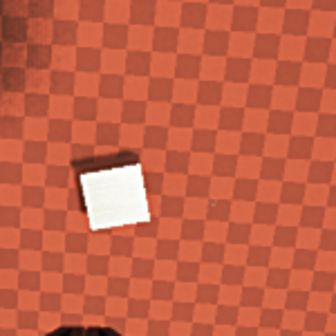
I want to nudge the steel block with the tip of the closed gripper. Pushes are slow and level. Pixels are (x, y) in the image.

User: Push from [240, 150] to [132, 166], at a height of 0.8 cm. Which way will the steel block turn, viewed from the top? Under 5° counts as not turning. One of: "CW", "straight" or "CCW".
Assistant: CCW
